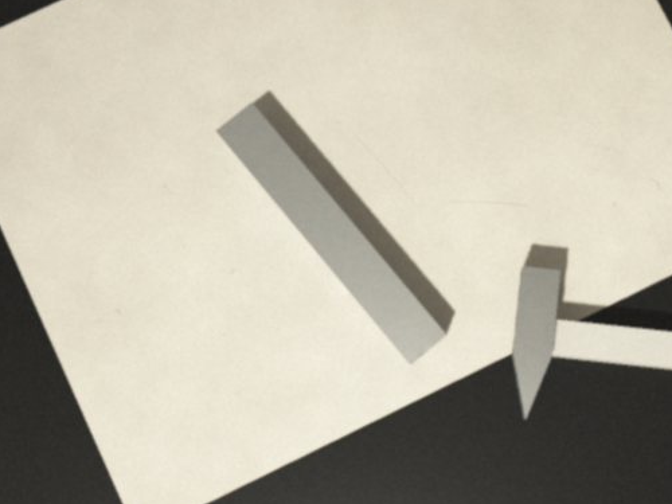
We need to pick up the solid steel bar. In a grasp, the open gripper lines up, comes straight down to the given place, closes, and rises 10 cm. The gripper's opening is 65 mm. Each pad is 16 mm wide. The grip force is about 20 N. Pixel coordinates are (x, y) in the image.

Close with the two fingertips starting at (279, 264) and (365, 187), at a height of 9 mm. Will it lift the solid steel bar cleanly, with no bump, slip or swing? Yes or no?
Yes
